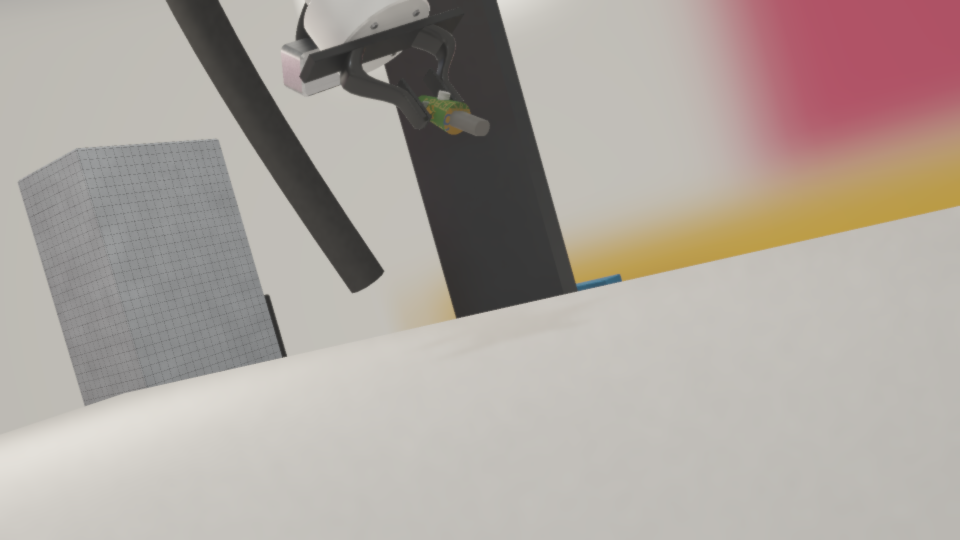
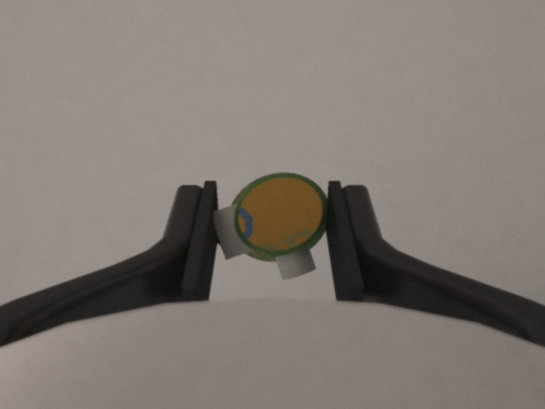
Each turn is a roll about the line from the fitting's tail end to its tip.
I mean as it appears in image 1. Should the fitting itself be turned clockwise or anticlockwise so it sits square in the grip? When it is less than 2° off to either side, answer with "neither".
anticlockwise
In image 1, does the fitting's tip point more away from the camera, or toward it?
toward
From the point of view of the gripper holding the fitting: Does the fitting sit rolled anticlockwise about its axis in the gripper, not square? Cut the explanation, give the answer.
yes
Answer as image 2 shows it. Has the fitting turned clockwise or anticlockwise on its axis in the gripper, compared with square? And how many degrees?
18.8° anticlockwise
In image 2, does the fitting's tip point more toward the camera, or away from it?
away
